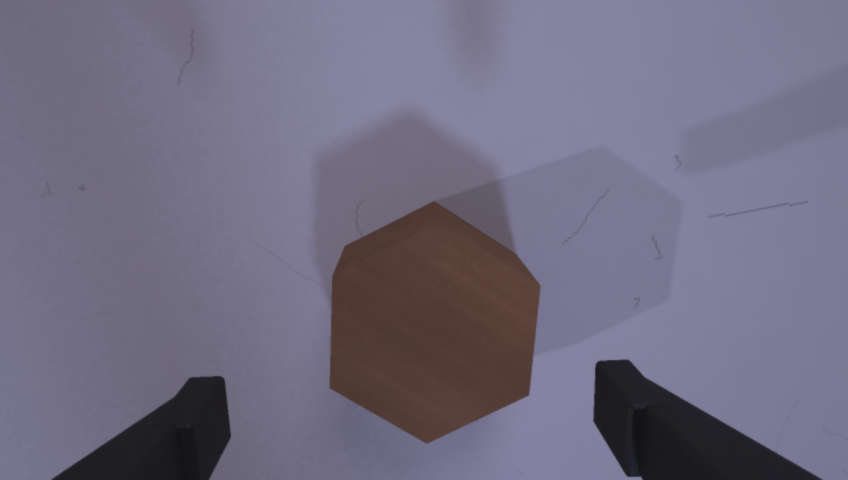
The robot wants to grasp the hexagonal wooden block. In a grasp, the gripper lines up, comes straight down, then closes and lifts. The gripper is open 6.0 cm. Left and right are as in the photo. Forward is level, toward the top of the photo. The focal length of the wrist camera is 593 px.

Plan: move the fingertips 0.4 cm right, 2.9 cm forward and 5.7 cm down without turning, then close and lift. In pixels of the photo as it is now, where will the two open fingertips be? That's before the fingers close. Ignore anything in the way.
[304, 183] and [546, 176]

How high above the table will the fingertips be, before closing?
1.5 cm

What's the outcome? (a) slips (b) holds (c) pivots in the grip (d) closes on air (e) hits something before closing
d
